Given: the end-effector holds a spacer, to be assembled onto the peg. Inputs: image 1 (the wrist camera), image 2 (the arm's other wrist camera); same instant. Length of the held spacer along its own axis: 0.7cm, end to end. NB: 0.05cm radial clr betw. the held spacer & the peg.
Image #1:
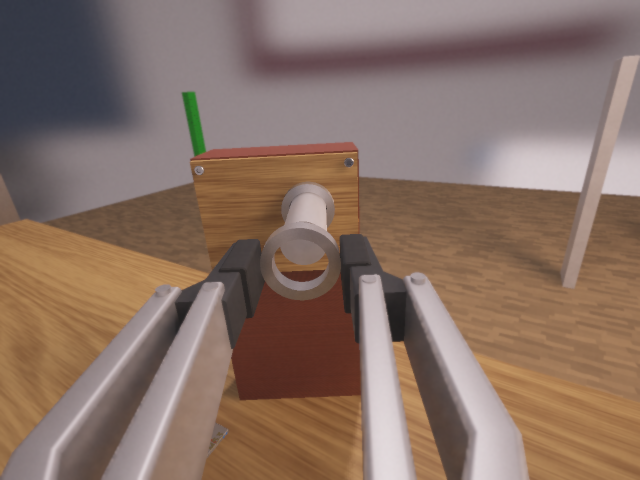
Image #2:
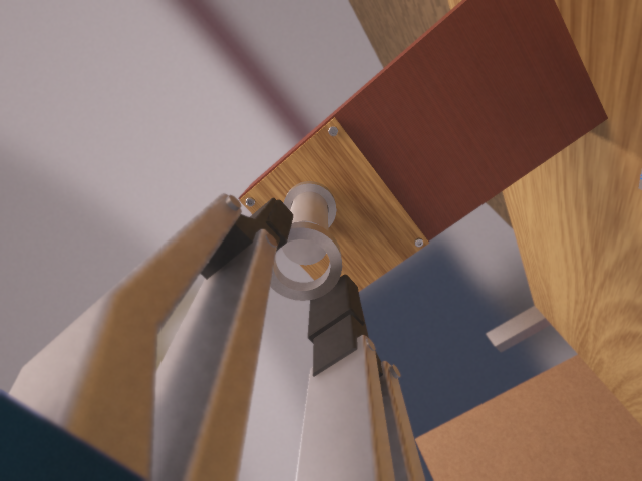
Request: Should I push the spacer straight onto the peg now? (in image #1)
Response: Yes. It's lined up and straight, so push it straight on.
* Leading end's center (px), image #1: [301, 258]
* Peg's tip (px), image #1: [303, 243]
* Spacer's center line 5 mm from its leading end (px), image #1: [300, 263]
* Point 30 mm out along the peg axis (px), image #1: [299, 273]
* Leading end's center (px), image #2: [302, 258]
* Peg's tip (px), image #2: [305, 243]
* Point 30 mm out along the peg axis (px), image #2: [301, 272]
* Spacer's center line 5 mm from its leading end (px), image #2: [302, 263]
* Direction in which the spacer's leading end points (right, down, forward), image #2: [-0.01, -0.39, 0.92]
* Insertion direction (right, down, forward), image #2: [0.00, -0.38, 0.92]
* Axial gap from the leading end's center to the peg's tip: 16 mm
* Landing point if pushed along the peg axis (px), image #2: [304, 243]
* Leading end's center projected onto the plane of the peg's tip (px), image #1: [303, 243]
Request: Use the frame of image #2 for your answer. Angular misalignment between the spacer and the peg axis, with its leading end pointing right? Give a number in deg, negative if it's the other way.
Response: 0.0
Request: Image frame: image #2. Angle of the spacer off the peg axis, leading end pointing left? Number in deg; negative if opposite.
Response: 0.0
